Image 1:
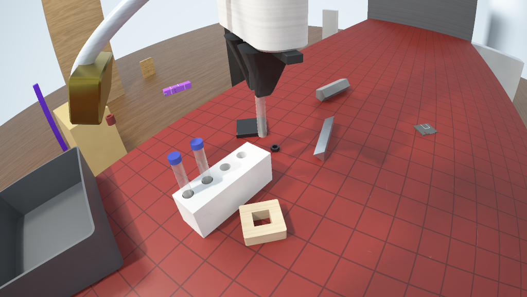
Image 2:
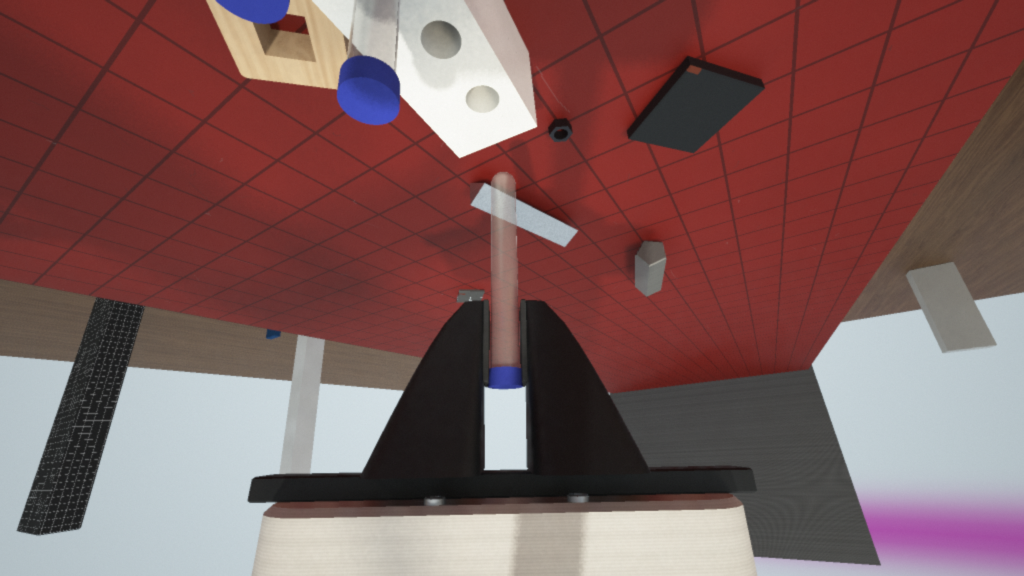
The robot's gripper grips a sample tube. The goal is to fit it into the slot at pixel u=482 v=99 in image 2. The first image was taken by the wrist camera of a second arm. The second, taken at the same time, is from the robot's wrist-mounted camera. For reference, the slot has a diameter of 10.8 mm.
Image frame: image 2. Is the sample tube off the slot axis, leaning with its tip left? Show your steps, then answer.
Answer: Tip at x=503, y=174
50 mm back along its center line: x=504, y=303
If it were straight, that would be at x=512, y=303
The difference has a component of 7.9 px left
At about 3.12 px/mm, that's 7.9 / 3.12 = 2.5 mm
Its rear end leans asin(2.5 / 50) = 3° that way, so its tip points right
Final answer: no
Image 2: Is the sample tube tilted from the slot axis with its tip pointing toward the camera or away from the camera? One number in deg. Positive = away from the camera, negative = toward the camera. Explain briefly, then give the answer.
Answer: Tip at x=503, y=174
50 mm back along its center line: x=504, y=303
If it were straight, that would be at x=512, y=303
The difference has a component of 0.0 px toward the camera
At about 1.03 px/mm, that's 0.0 / 1.03 = 0.0 mm
Its rear end leans asin(0.0 / 50) = 0° that way
Final answer: 0
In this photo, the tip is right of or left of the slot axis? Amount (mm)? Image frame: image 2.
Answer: 5.4 mm right
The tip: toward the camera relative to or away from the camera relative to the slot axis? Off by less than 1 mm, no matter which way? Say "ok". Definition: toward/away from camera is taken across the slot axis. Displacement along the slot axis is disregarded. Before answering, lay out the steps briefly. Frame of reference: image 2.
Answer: Image 2: tip at x=503, y=174, slot at x=482, y=99
Image 1: tip at x=262, y=137, slot at x=241, y=154
Let g be the gap along the axis, d the offset away from image 2's camera, and s the offset to the right in image 2
s ≈ 5.4 mm
In image 2 it looks 24.9 mm out along the axis: 0.68 g + 0.73 d - 0.02 s = 24.9
In image 1 it looks 23.5 mm across the axis (right is positive): 0.97 d - 0.24 s = 23.5
Solving: g = 9.3 mm, d = 25.6 mm
Final answer: away
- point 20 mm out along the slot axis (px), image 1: x=239, y=138
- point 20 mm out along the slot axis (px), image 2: x=485, y=150
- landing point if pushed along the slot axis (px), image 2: x=501, y=154
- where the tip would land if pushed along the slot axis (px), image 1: x=263, y=144
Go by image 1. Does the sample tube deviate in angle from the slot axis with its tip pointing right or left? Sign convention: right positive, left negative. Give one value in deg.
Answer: -1
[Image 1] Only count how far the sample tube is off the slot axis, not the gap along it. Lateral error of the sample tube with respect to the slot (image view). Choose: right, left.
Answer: Right
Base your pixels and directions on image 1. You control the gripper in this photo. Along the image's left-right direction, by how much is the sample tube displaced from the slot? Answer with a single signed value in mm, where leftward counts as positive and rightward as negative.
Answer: -22.8 mm
